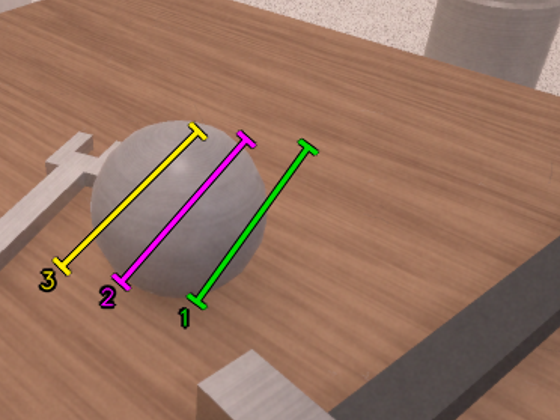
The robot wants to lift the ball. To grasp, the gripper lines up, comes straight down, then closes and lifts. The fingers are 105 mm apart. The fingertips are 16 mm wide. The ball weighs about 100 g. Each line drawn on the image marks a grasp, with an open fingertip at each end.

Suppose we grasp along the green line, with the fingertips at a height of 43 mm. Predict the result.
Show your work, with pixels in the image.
Open fingertips: (196, 301) and (308, 147)
Way in: clear.
The fingers overlap it by 13 mm from their tips.
They meet a corner or a slope.
That's too steep for friction to hold.
Answer: It slips out as the fingers close.
